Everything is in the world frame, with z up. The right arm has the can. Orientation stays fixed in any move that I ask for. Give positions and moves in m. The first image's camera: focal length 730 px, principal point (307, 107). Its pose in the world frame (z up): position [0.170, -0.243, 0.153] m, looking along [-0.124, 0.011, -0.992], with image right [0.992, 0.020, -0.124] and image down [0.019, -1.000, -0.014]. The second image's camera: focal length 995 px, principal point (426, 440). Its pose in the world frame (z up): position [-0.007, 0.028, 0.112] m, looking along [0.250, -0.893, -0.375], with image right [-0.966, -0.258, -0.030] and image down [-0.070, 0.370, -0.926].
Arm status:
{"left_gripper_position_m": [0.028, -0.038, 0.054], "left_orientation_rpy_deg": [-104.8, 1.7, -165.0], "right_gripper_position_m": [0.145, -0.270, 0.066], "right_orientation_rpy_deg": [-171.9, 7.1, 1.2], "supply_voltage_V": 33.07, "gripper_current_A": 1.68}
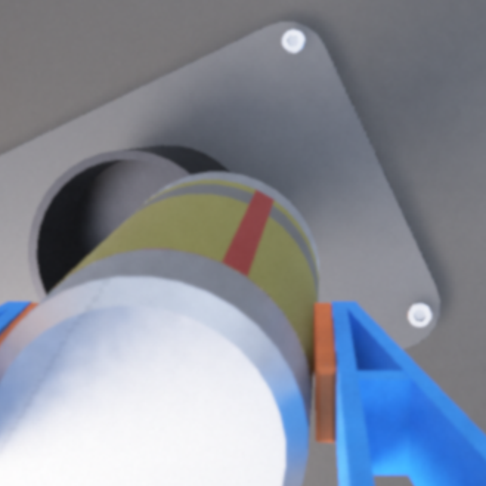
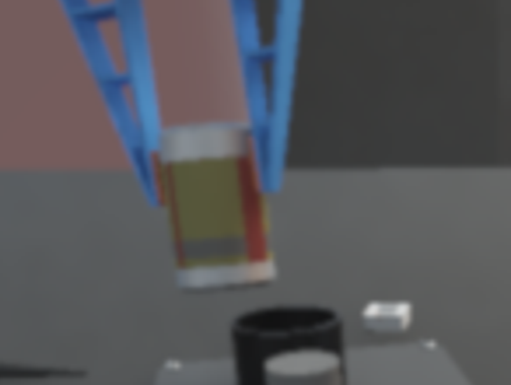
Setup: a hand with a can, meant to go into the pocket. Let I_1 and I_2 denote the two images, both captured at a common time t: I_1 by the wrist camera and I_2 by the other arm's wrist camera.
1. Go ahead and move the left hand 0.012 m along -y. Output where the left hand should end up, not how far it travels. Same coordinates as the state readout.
[0.028, -0.050, 0.054]
